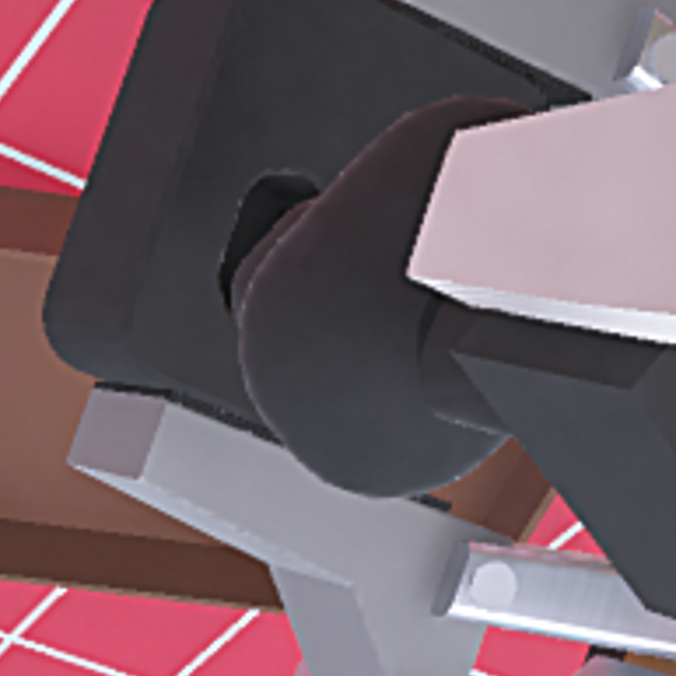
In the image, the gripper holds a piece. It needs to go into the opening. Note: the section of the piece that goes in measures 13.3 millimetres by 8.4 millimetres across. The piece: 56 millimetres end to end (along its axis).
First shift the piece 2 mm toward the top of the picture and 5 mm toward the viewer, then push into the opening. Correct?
Not yet. That move goes the wrong way. Tilt the piece's back end 4° toward the top of the picture, pivoting on its tip. Twist it 24° anticlockwise, as seen from its back end. Move the piece 2 mm toward the top of the picture and 5 mm away from the viewer. Then push it straight in.
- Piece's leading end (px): (293, 272)
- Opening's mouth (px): (277, 249)
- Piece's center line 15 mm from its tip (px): (408, 293)
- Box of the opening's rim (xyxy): [222, 171, 331, 327]
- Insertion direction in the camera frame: [-0.38, -0.06, 0.92]
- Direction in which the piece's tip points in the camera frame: [-0.40, -0.13, 0.90]
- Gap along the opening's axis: 11 mm
